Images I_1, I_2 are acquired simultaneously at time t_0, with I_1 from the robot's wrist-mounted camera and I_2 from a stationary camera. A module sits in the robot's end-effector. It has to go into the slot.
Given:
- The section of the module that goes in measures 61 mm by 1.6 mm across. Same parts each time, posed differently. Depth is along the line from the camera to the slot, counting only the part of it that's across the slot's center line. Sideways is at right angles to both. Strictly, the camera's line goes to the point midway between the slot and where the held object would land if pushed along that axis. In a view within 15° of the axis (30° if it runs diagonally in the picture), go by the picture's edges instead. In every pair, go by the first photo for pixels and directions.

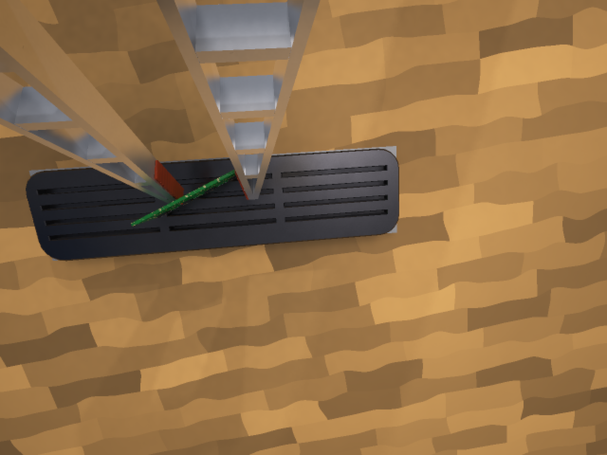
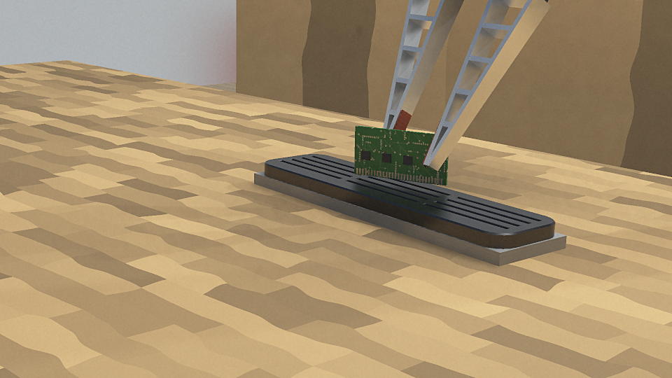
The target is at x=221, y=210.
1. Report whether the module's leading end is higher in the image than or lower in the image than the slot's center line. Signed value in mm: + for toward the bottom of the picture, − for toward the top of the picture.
-13
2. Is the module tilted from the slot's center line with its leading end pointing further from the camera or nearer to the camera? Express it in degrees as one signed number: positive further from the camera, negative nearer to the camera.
-1
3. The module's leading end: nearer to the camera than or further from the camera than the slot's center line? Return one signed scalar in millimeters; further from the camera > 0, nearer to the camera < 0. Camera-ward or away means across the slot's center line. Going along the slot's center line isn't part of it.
2
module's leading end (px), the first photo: x=207, y=190

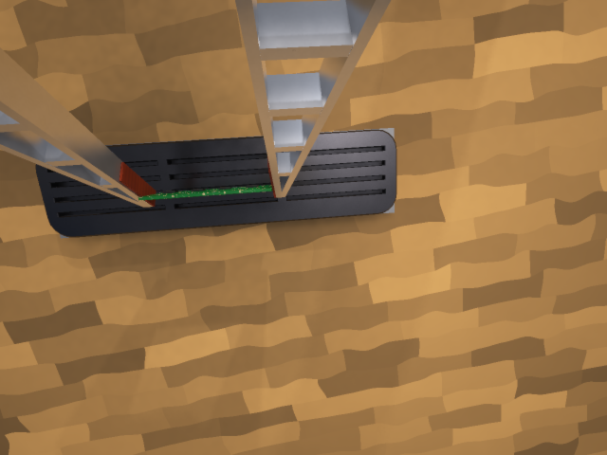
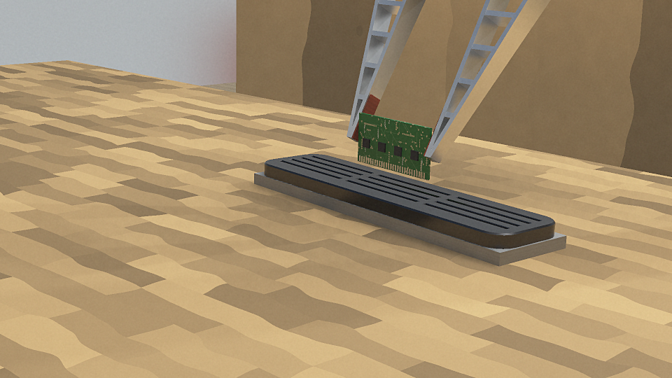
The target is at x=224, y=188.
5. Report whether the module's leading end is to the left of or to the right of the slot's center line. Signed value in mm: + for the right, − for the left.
0
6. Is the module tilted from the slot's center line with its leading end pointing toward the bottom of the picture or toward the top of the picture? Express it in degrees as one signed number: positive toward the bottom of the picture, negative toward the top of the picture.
0
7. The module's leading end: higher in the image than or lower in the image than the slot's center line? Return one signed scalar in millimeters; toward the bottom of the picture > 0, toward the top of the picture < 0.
0
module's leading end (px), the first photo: x=220, y=189

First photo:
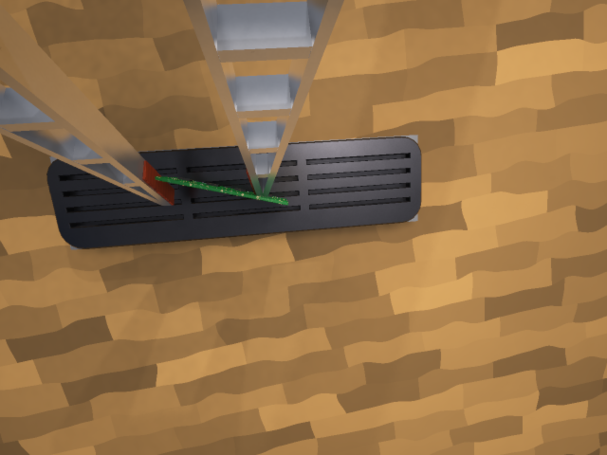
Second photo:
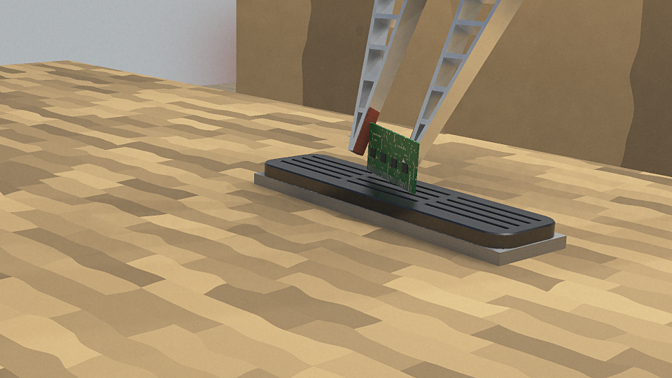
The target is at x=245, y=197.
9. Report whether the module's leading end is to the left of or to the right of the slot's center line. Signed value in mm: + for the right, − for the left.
-7
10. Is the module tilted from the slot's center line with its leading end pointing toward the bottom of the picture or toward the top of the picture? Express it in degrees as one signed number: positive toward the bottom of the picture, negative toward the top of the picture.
1
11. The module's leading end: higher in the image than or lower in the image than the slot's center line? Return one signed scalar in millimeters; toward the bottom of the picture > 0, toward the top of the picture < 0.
-4
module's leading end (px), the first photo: x=232, y=189

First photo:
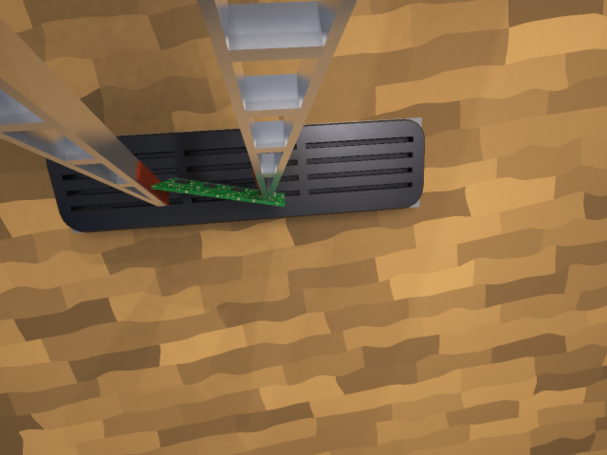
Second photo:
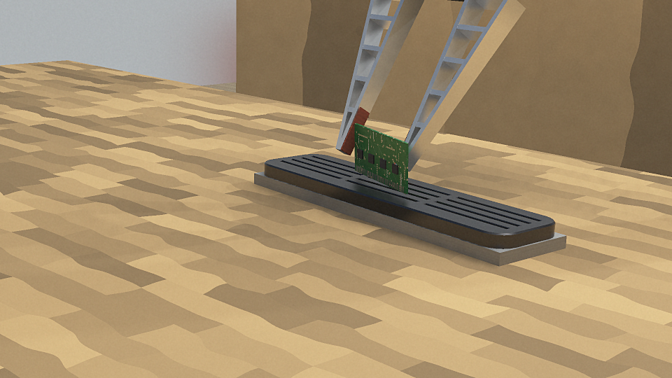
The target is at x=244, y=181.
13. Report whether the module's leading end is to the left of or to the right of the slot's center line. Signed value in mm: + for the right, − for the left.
-7
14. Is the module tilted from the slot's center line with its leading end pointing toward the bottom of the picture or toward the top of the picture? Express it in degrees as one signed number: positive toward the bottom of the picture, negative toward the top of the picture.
-3
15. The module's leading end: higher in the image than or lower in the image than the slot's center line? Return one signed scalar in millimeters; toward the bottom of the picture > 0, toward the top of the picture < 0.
3
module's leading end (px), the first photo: x=231, y=187

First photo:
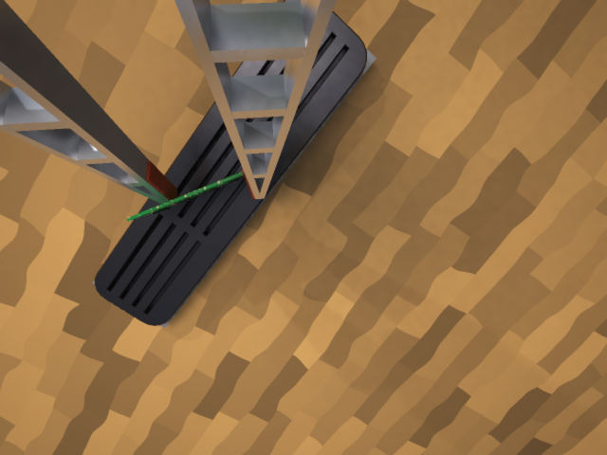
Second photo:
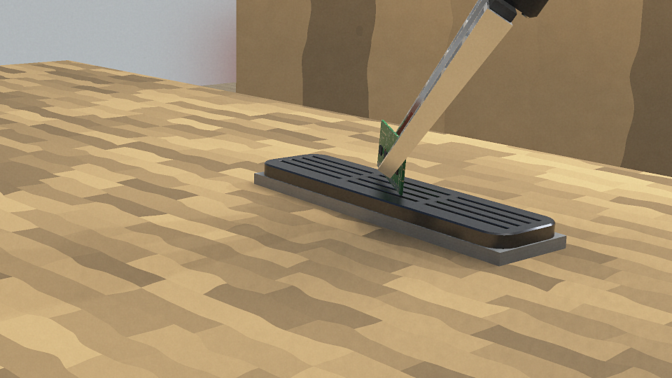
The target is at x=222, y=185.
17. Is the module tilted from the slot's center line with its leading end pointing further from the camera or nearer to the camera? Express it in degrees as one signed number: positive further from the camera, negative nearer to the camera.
3
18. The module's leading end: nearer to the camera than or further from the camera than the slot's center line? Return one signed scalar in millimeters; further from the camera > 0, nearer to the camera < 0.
9
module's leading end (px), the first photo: x=205, y=190

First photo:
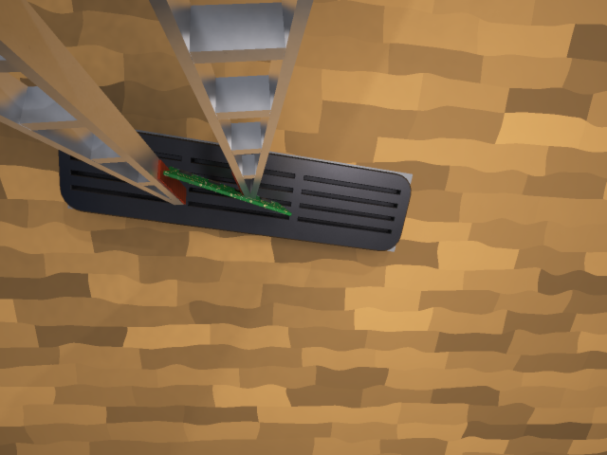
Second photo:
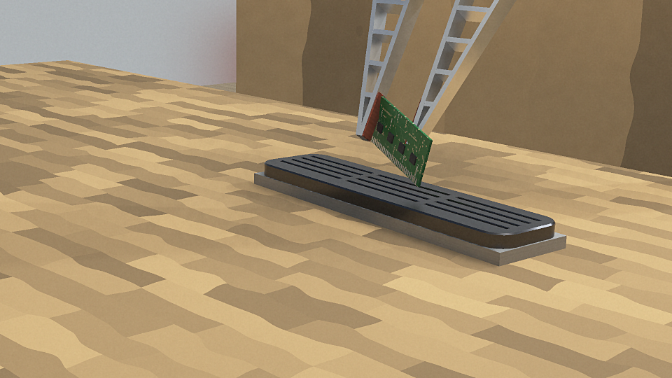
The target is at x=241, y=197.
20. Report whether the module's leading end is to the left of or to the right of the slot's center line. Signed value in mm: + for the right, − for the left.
-5
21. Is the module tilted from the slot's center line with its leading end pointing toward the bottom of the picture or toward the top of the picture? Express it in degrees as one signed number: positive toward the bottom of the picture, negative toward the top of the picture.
-2
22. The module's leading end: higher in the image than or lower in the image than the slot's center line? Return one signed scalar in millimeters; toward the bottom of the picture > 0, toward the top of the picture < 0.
-8
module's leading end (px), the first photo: x=227, y=187
